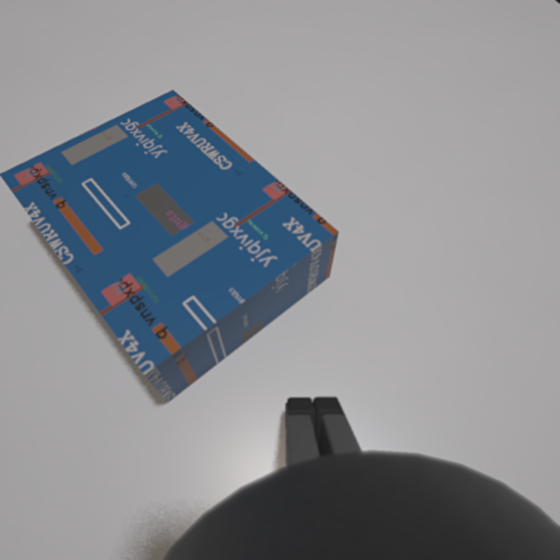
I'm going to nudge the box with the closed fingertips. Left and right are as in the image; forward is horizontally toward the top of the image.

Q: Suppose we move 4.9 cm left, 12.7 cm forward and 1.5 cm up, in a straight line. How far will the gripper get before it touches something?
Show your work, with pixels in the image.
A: Path of the gripper's tip: [312, 432] to [202, 151]
Height above the table: 1.0 cm to 2.4 cm
After 3.6 cm, a finger hits the box at [254, 311].
Answer: About 3.6 cm
